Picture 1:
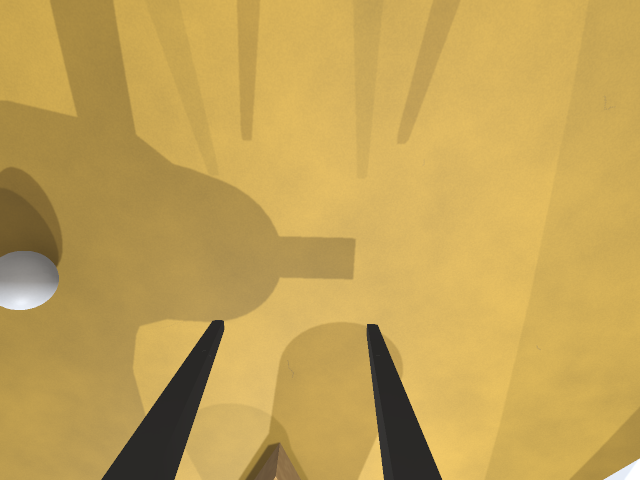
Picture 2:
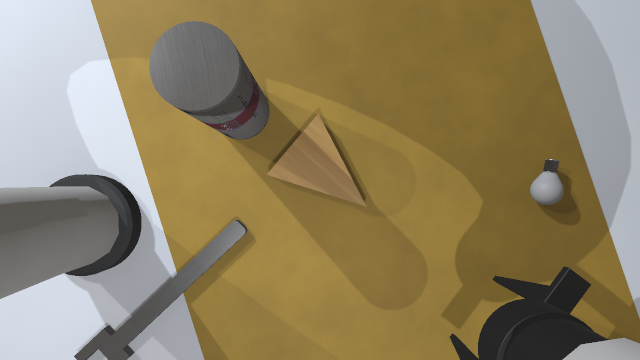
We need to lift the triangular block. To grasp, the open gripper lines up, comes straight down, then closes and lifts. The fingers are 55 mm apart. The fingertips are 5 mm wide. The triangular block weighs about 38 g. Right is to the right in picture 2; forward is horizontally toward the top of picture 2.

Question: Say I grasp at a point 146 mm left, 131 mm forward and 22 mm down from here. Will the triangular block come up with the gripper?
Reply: No

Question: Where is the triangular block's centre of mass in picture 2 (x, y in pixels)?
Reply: (317, 165)
